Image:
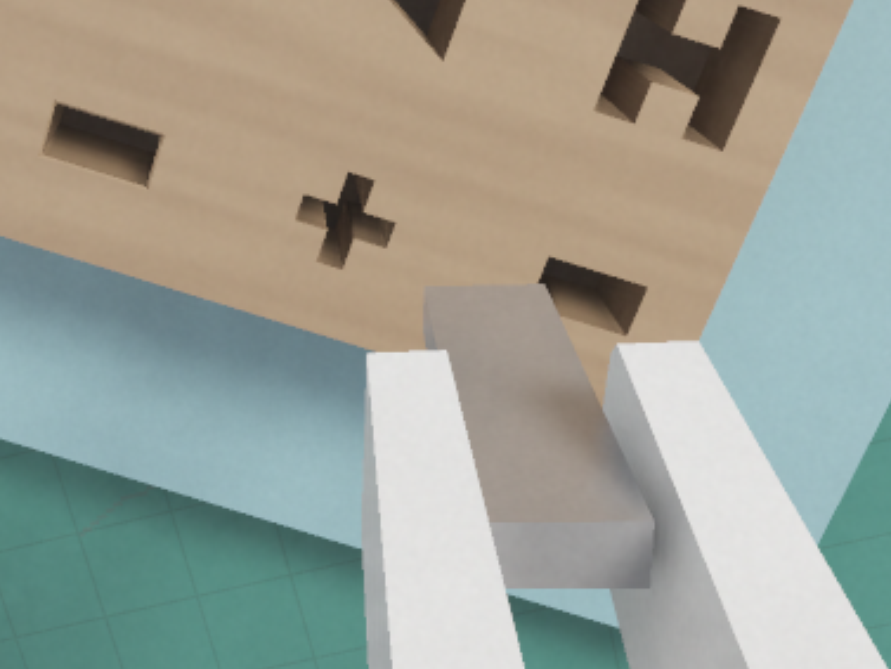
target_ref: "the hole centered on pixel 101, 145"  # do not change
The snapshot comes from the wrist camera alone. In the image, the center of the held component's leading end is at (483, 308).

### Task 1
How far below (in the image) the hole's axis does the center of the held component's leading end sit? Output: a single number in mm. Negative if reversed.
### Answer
8
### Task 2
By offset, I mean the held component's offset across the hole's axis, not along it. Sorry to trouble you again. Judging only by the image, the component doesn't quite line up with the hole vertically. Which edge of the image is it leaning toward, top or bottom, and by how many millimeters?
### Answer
Bottom, 8 mm
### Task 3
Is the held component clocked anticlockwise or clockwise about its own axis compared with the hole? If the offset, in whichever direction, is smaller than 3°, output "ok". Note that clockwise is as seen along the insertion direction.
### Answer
Anticlockwise
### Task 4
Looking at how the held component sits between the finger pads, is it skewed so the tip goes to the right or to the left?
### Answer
Right
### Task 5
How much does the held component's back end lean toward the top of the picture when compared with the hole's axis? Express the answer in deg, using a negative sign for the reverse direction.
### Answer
1
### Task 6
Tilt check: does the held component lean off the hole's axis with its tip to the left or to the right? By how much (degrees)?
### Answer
Right, 2°
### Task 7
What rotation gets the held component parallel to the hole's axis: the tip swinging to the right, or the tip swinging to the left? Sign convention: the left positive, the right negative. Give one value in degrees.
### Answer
2
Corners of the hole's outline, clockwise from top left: (55, 103), (161, 136), (145, 187), (41, 154)
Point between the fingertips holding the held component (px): (518, 427)
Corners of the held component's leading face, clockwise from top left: (423, 286), (544, 283), (542, 331), (423, 333)
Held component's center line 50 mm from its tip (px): (543, 499)
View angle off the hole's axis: 13°
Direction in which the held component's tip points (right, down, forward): [0.13, -0.34, 0.93]
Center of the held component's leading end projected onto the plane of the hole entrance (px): (443, 216)
